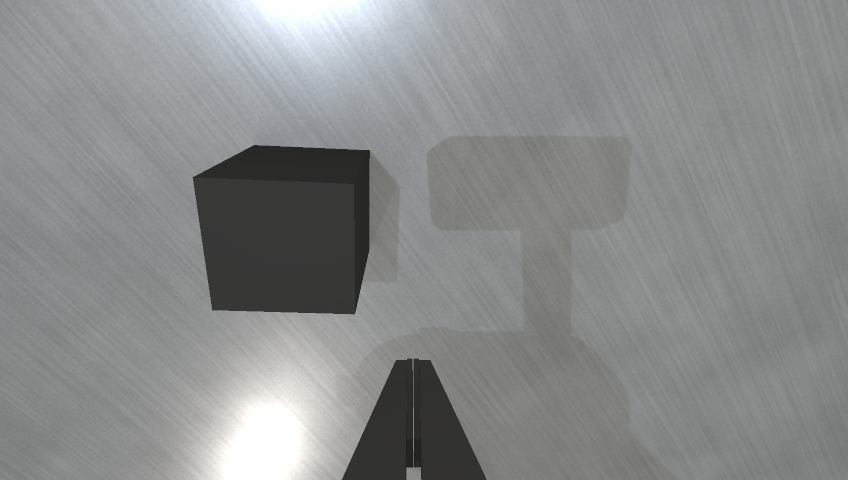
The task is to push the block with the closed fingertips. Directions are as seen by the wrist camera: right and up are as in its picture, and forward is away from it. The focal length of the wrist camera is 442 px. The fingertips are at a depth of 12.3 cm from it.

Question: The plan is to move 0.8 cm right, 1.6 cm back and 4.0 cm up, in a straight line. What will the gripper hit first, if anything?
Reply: Nothing

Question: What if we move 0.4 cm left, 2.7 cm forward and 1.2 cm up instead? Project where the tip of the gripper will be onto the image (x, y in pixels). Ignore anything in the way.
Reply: (403, 313)

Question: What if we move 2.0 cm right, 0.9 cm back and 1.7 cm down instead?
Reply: (487, 445)
